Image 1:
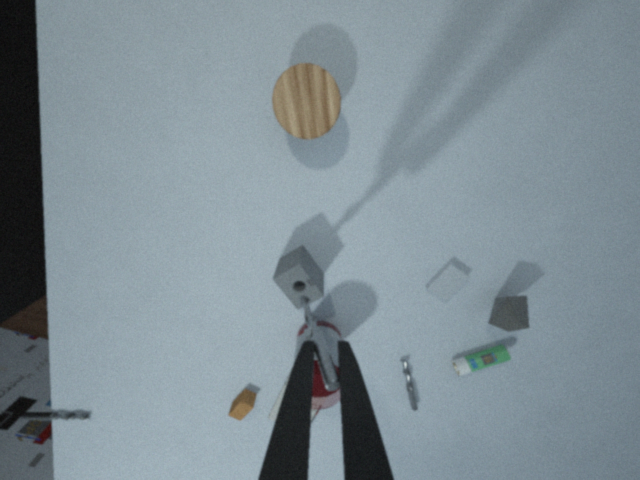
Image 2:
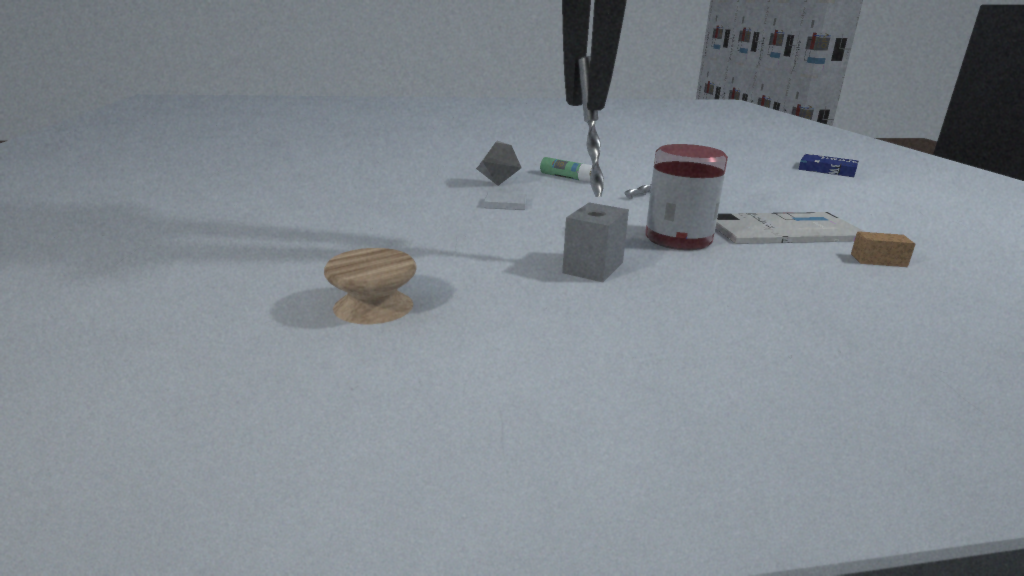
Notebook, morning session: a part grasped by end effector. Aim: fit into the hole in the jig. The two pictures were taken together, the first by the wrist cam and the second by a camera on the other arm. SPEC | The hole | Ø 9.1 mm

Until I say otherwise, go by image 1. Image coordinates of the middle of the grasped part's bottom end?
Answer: (303, 297)

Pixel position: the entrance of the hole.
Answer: (299, 286)

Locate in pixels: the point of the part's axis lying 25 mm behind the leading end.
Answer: (311, 320)

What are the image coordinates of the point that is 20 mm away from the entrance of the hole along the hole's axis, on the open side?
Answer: (296, 304)

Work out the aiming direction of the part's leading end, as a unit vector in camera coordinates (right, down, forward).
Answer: [-0.27, -0.35, 0.90]

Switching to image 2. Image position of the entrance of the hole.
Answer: (595, 213)

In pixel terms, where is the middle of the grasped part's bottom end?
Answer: (598, 196)

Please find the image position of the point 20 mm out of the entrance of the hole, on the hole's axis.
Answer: (599, 176)

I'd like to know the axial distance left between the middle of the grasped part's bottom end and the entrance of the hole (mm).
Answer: 7.9

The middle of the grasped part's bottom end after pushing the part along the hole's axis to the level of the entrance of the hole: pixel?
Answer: (597, 210)

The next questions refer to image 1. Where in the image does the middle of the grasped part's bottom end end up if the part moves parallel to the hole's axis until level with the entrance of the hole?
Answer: (304, 291)

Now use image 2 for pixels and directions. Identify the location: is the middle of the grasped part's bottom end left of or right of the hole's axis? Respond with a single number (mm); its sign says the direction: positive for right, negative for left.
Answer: 0.6

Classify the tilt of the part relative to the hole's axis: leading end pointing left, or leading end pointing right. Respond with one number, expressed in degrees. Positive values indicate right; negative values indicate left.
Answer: 10.5

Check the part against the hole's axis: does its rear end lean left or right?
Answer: left

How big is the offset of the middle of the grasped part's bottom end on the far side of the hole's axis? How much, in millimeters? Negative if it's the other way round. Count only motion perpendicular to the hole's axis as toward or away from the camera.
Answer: 5.3

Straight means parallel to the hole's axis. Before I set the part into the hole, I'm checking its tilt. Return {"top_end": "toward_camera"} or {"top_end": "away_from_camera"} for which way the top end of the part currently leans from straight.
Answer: {"top_end": "away_from_camera"}

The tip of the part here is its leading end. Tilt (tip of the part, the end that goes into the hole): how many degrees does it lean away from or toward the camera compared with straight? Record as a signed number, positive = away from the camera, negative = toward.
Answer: -11.8°

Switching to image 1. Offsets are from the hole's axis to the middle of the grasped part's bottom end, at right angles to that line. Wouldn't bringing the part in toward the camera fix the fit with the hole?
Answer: Yes
